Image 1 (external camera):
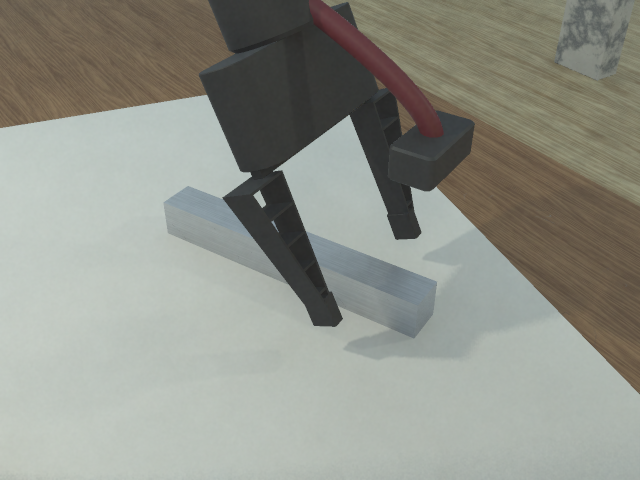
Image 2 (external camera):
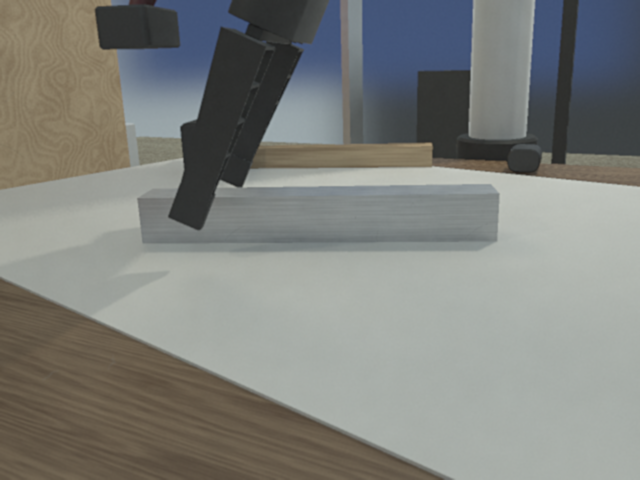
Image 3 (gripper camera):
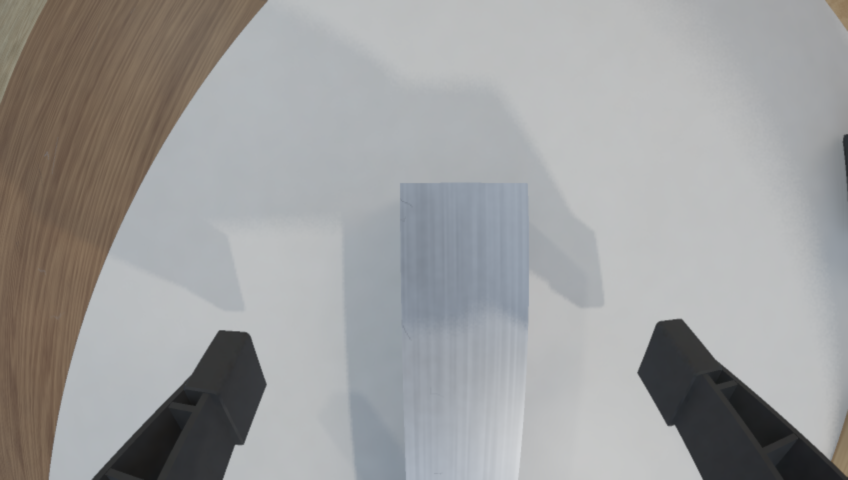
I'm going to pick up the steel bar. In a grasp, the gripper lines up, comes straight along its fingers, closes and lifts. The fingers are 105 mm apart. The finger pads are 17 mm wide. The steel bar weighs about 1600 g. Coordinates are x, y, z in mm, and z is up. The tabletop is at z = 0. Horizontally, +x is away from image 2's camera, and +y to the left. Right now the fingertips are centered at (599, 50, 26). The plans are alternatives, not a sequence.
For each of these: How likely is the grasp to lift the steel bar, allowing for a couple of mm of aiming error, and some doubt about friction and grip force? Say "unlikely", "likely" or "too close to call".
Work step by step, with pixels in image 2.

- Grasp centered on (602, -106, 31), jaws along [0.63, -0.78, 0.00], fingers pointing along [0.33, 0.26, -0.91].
Open fingertips: (389, 195) and (494, 172)
Their height above the table: 31 mm
Way in: clear.
The fingers overlap it by 3 mm from their tips.
They meet a corner or a slope.
That's too steep for friction to hold.
Answer: unlikely

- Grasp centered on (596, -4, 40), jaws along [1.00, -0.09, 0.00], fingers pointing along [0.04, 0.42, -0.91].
Open fingertips: (278, 193) and (300, 162)
Their height above the table: 40 mm
Way in: clear.
Between the pads: nothing. They close 7 mm short of it.
Answer: unlikely
